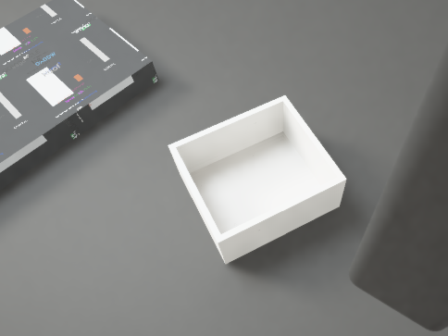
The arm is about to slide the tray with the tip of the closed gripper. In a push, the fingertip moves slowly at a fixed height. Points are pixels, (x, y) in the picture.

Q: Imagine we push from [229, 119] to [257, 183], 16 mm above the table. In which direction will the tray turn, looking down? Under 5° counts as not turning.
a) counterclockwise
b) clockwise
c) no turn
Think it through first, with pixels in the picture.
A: In the picture, it goes mostly down.
The center of mass is at [256, 180].
The push's line passes through the center of mass.
Pushing down, through the center of mass, slides it with almost no turn.
Answer: c
